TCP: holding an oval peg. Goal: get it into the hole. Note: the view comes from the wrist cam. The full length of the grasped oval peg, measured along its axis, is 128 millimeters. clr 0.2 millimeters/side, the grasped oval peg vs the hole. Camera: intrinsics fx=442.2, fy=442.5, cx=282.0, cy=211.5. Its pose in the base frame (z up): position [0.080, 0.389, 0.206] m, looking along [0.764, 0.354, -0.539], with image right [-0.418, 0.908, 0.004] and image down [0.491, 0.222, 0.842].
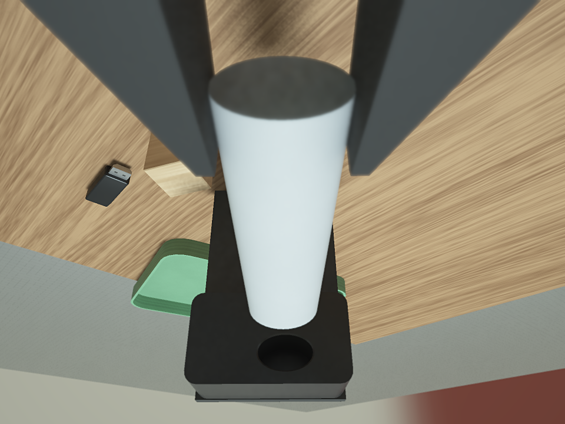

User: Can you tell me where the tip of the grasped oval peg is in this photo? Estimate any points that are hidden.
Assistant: [283, 307]

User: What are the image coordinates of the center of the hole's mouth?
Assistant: [285, 351]

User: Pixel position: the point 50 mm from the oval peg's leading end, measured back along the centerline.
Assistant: [282, 257]

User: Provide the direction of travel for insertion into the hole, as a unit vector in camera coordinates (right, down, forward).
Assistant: [0.00, 0.54, 0.84]

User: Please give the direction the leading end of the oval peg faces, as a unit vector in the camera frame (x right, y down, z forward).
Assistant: [0.00, 0.54, 0.84]

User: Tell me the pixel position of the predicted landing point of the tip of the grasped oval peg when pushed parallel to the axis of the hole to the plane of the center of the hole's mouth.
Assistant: [283, 344]

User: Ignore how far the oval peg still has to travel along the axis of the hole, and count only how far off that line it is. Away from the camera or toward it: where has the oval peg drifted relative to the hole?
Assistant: Away from it

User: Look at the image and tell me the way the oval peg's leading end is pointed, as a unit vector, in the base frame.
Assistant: [0.91, 0.42, 0.00]
